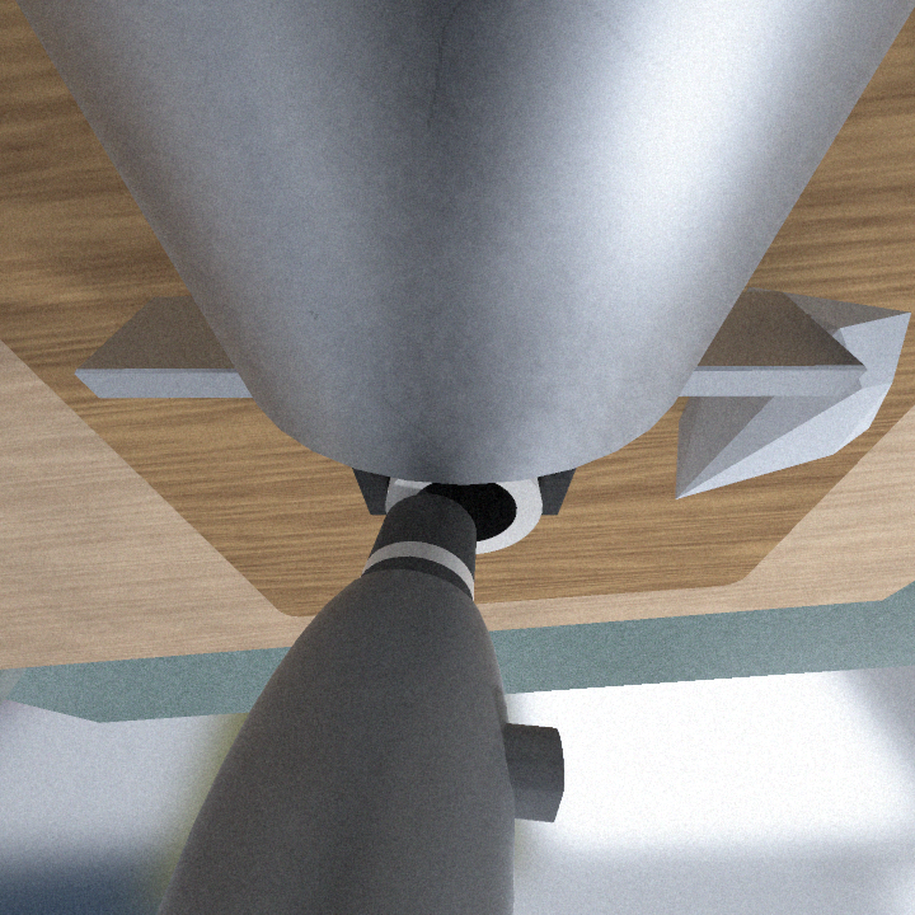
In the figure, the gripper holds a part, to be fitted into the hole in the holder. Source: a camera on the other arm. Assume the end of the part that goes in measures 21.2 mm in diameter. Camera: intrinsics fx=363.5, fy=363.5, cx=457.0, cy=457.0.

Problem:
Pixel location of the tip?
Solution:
(430, 530)
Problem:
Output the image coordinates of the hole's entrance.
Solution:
(463, 513)
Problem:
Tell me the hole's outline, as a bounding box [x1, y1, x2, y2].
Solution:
[410, 477, 516, 542]
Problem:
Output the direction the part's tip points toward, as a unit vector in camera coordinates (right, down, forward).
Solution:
[0.08, -0.47, 0.88]
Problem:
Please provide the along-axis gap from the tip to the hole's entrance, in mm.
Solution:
3 mm
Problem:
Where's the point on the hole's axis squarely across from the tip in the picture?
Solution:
(463, 523)
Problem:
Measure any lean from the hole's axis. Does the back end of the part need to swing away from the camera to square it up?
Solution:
Yes
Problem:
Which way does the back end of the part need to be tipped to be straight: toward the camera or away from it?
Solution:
The back end needs to be tipped away from the camera.
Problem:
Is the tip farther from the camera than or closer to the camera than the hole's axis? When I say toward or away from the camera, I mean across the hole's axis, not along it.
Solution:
farther
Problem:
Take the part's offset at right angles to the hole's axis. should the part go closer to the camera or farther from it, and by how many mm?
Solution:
closer to the camera, 3 mm
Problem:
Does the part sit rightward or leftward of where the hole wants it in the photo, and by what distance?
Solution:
Leftward, 7 mm
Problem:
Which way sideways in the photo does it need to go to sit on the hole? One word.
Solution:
right
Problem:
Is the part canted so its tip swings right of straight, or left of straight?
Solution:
Right
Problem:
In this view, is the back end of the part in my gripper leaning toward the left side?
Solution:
Yes
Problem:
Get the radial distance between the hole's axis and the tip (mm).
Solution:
8 mm
